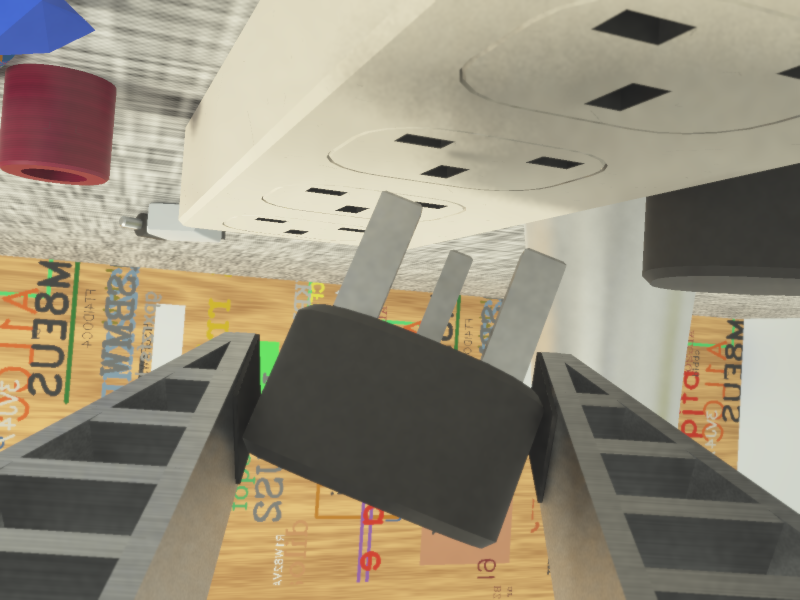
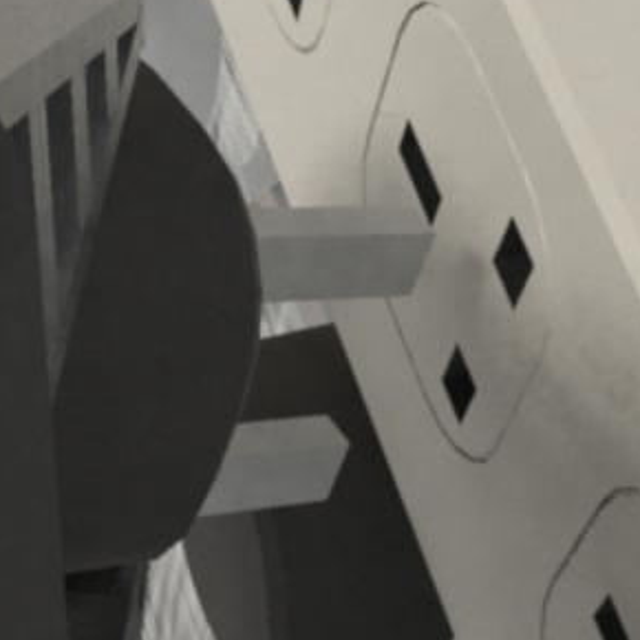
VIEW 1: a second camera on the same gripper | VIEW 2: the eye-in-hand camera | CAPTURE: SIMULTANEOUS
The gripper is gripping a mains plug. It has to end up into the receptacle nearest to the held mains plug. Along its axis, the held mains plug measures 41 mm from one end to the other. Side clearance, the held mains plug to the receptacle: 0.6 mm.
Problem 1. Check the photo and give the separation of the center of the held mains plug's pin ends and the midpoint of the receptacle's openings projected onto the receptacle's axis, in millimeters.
13.5

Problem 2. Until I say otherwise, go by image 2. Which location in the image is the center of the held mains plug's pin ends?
(317, 292)

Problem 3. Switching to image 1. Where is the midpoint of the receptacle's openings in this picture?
(463, 163)

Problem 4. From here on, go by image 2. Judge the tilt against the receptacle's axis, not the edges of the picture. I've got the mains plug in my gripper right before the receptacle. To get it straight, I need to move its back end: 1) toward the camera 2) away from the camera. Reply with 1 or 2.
2

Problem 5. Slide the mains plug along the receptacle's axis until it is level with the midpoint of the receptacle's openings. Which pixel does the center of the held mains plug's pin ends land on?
(457, 262)

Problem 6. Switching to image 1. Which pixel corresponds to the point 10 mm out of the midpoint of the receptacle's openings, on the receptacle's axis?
(459, 226)

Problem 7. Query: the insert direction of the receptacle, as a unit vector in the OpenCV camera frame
[0.06, -1.00, 0.05]

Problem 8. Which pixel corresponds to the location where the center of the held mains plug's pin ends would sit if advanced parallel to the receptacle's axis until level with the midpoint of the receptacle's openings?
(470, 161)

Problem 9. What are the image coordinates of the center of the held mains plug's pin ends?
(465, 246)

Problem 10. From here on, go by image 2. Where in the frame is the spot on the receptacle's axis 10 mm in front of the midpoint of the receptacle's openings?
(345, 261)

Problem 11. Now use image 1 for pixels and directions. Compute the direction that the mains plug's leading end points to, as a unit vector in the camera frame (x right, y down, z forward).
[0.37, -0.91, 0.20]

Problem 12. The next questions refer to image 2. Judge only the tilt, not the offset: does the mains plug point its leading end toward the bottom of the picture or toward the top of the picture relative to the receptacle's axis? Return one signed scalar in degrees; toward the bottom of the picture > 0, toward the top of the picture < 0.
8

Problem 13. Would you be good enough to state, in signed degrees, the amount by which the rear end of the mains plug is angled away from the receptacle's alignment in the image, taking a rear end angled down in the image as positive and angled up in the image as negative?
-8°

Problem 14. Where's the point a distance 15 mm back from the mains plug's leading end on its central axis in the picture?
(169, 299)

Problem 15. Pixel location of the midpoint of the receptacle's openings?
(447, 239)

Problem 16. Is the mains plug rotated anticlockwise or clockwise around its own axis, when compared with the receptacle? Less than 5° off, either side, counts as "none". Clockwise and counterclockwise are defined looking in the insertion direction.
anticlockwise

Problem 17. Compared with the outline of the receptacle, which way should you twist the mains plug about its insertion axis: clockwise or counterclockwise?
Twist it clockwise.

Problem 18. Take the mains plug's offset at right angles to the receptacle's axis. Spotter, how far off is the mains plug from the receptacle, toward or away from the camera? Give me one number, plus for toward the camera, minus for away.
+1.2 mm

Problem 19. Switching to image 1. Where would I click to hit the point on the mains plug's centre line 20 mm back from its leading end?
(418, 364)
